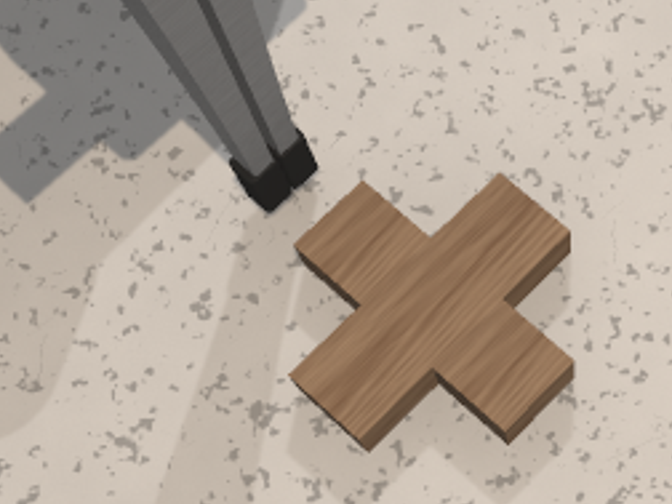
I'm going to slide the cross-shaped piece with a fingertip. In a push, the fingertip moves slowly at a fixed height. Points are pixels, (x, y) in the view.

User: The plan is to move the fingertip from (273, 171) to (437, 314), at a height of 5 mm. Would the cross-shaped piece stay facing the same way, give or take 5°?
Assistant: Yes.
